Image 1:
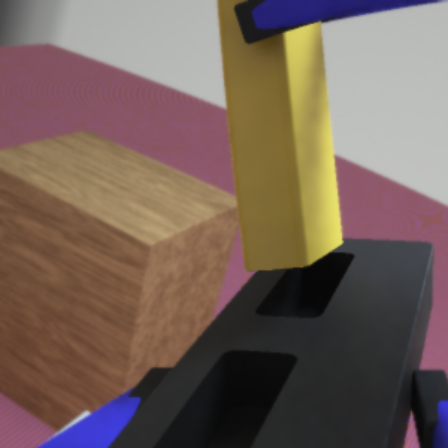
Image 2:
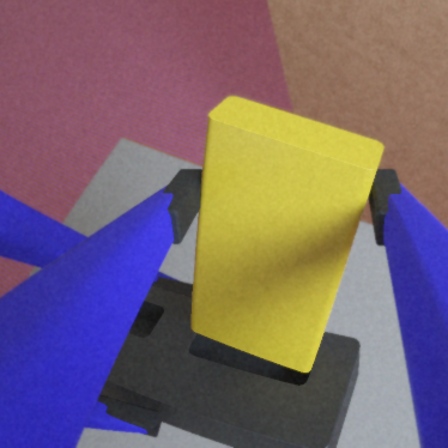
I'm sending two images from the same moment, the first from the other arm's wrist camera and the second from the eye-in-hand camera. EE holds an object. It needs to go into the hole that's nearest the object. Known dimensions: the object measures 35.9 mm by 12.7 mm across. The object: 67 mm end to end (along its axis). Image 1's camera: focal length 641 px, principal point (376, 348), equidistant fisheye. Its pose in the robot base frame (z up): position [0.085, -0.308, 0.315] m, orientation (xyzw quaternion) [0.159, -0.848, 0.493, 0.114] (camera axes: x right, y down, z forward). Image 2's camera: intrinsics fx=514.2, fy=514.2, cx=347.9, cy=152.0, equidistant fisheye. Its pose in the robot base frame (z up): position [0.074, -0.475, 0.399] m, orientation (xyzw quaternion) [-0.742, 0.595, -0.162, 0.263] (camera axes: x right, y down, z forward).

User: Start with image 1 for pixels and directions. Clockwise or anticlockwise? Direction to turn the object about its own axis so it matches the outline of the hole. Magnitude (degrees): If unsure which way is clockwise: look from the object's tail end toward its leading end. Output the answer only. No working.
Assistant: Clockwise, 1.6°
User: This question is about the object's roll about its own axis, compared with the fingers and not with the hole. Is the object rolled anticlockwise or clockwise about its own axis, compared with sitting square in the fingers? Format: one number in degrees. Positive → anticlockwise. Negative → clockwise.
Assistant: -13.9
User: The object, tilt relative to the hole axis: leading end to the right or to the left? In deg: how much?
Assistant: Right, 3.3°
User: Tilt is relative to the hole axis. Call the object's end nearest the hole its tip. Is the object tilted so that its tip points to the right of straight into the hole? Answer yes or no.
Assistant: yes
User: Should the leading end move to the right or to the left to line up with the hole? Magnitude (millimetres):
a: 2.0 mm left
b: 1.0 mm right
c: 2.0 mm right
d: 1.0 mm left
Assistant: c
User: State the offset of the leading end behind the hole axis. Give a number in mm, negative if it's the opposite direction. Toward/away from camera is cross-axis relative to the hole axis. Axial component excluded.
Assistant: +1.5
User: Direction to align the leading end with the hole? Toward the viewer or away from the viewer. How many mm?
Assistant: Toward, 1.5 mm
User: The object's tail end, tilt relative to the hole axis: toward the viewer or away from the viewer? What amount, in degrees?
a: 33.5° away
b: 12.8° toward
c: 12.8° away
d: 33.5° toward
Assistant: c
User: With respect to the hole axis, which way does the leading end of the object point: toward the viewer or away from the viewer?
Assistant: Toward
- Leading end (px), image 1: (298, 255)
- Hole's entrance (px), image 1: (309, 280)
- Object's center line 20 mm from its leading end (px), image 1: (288, 161)
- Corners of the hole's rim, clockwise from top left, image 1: (301, 251), (356, 253), (320, 318), (251, 315)
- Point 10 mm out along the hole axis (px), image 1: (307, 235)
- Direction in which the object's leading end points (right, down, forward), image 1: [0.09, 0.96, 0.27]
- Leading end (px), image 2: (255, 336)
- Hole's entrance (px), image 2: (251, 352)
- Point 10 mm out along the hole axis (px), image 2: (247, 332)
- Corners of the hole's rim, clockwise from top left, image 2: (204, 319), (319, 349), (305, 387), (185, 353)
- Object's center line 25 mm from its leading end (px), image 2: (266, 275)
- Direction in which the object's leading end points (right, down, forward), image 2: [-0.24, 0.84, 0.48]
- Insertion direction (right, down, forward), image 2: [-0.02, 0.83, 0.55]
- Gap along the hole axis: 5.2 mm
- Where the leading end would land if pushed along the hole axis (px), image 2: (257, 347)
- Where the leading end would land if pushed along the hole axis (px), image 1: (300, 278)
